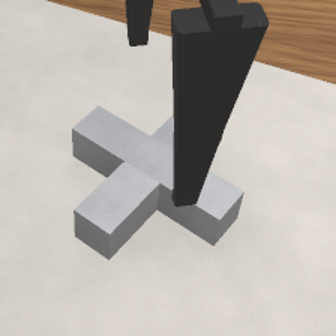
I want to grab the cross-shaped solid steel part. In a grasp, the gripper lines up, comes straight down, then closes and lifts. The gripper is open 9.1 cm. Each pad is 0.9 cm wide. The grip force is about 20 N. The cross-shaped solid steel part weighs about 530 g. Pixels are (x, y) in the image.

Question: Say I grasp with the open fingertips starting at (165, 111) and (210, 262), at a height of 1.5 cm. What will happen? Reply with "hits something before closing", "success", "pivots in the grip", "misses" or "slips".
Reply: success
